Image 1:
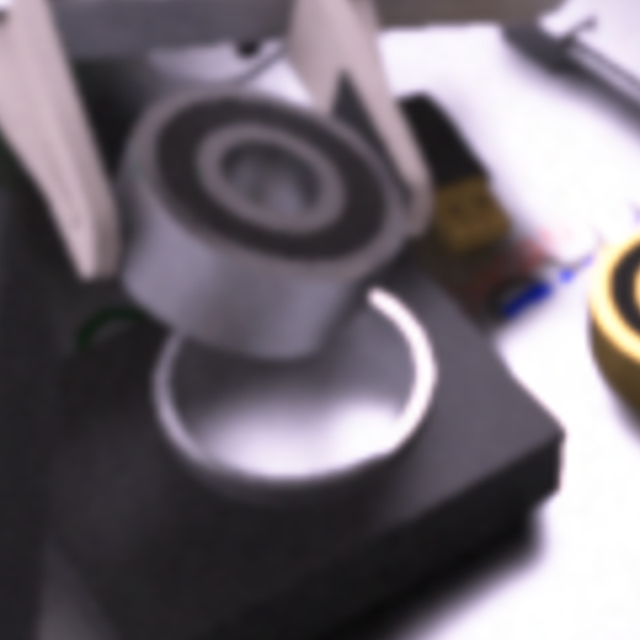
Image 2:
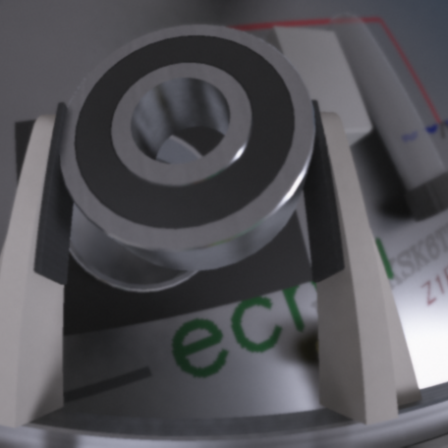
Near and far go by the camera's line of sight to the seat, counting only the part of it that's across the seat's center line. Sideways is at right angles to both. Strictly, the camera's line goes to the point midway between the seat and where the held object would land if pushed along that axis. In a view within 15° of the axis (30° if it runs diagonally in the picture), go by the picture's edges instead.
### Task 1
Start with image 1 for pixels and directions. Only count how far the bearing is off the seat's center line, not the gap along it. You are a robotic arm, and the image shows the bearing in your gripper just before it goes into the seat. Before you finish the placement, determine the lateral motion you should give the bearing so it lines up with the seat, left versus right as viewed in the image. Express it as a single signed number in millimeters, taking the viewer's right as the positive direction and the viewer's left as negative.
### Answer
+6.0 mm
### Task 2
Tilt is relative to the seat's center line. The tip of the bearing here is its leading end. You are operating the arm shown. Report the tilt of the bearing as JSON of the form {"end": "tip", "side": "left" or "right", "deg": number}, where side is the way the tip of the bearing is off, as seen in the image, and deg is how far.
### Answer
{"end": "tip", "side": "left", "deg": 23}
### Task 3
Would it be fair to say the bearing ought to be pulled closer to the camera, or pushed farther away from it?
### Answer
pushed
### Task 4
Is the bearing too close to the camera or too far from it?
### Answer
Too close
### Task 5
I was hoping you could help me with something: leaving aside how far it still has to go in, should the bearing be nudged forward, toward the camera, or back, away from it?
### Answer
back
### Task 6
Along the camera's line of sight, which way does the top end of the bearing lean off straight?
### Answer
Away from the camera
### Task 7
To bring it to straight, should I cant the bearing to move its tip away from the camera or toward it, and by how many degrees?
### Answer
Tip away from the camera, 2°
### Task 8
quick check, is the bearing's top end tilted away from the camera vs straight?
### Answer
yes
